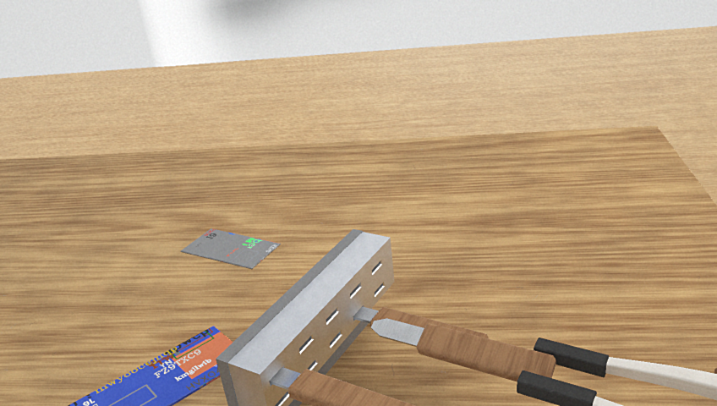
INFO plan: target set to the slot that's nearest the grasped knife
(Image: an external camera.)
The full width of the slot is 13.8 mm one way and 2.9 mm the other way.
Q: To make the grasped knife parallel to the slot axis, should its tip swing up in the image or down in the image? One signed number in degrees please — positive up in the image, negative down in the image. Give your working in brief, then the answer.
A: Tip at (372, 324)
50 mm back along its center line: (444, 344)
If it were straight, that would be at (443, 344)
The difference has a component of 0.7 px up in the image
At about 1.65 px/mm, that's 0.7 / 1.65 = 0.4 mm
Its rear end leans asin(0.4 / 50) = 0° that way
So: 0
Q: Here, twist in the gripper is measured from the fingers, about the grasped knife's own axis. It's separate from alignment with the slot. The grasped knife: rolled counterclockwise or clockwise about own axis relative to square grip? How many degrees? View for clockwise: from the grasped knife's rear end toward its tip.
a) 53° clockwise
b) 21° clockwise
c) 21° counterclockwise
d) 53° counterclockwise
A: c
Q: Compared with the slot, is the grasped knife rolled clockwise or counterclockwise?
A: counterclockwise
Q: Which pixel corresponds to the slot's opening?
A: (332, 315)
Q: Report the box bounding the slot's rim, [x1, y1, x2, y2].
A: [326, 308, 338, 323]
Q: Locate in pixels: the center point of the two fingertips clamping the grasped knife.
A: (528, 364)
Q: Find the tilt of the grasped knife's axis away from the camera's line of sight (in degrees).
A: 65°
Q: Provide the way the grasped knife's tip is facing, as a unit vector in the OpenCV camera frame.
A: [-0.87, -0.15, 0.47]
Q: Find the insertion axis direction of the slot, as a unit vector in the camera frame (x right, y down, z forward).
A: [-0.86, -0.15, 0.49]
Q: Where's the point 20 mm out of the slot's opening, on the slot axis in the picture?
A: (358, 322)
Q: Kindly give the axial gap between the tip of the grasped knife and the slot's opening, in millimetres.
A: 30.0 mm
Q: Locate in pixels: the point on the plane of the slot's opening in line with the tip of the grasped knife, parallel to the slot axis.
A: (333, 313)
